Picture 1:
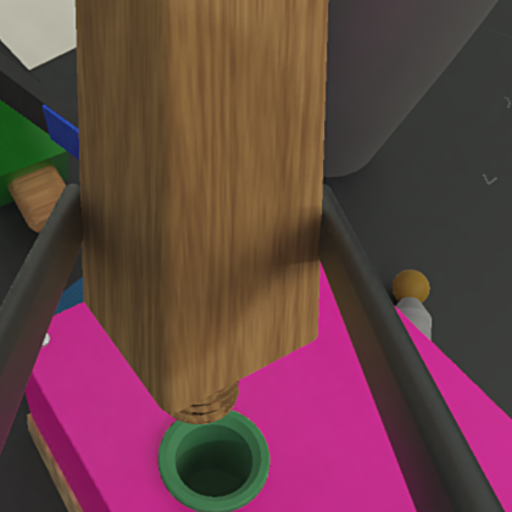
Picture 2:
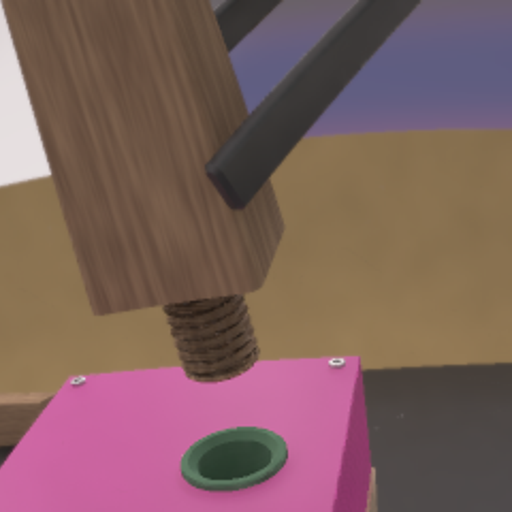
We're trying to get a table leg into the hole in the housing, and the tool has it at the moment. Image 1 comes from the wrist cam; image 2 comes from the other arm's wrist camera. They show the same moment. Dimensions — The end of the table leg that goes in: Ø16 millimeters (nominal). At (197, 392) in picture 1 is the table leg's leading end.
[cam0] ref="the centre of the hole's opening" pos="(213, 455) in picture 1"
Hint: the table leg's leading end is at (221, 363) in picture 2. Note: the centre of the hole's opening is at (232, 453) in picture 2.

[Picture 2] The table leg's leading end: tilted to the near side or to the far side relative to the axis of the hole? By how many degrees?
far side, 3 degrees
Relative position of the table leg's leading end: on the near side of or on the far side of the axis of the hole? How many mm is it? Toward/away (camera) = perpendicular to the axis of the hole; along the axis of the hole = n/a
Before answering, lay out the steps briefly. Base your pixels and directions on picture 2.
Picture 2: leading end at (221, 363), hole at (232, 453)
Picture 1: leading end at (197, 392), hole at (213, 455)
Let g be the gap along the axis, d the offset away from picture 2's camera, and s the offset to the right in picture 2
s ≈ 1.7 mm
In picture 2 it looks 18.2 mm out along the axis: 0.85 g + 0.52 d = 18.2
In picture 1 it looks 11.5 mm out along the axis: 0.48 g - 0.53 d - 0.7 s = 11.5
Solving: g = 23.2 mm, d = -2.9 mm
So: near side, 2.9 mm
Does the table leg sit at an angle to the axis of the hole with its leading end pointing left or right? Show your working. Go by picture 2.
Leading end at (221, 363)
50 mm back along its center line: (148, 124)
If it were straight, that would be at (167, 117)
The difference has a component of 20.0 px left
At about 5.83 px/mm, that's 20.0 / 5.83 = 3.4 mm
Its rear end leans asin(3.4 / 50) = 4° that way, so its leading end points right
So: right
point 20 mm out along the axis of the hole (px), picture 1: (215, 403)
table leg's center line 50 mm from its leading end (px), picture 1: (198, 189)
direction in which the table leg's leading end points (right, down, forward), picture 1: [0.00, 0.79, 0.61]
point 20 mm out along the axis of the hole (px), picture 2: (215, 372)
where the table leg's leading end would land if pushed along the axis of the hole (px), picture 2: (242, 459)
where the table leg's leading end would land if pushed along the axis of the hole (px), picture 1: (197, 452)
